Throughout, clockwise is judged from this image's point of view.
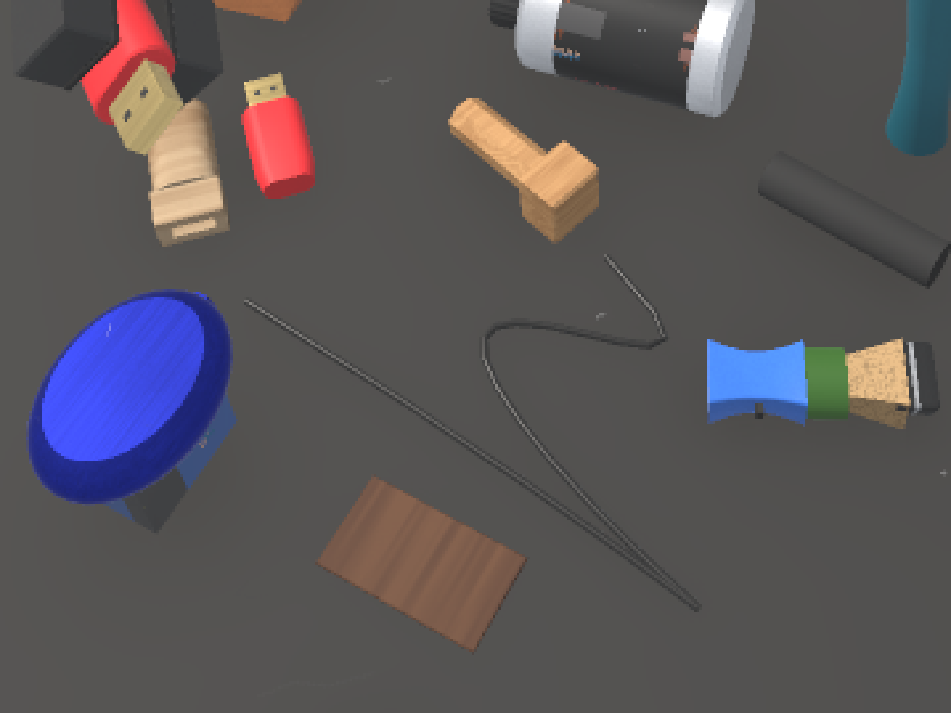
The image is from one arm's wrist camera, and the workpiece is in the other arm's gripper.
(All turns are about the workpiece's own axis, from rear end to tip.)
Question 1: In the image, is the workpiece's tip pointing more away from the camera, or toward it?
Toward
